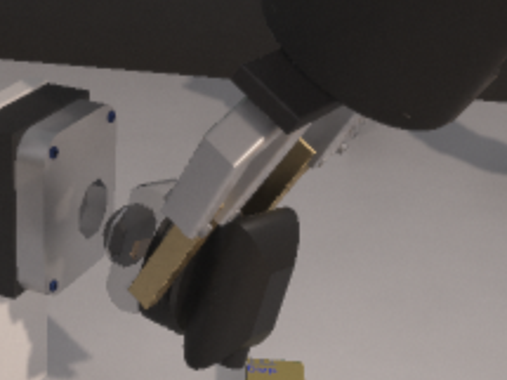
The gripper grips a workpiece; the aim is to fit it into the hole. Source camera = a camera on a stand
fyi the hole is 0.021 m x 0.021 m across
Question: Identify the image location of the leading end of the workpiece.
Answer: (112, 226)
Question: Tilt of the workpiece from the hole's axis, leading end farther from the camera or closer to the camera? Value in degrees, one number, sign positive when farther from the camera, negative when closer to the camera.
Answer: 4.9
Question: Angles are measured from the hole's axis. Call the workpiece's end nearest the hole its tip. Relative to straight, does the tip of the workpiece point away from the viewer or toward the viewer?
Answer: away
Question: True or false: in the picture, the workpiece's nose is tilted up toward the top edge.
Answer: True
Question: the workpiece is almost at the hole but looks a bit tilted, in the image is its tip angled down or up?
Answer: its tip is angled up.
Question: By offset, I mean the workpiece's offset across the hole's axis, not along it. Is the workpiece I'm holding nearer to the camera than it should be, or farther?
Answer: It's nearer than it should be.
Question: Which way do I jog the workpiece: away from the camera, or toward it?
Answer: away
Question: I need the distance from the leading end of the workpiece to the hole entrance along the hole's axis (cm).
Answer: 1.07 cm
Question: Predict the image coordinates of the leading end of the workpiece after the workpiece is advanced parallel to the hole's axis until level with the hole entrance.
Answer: (85, 220)
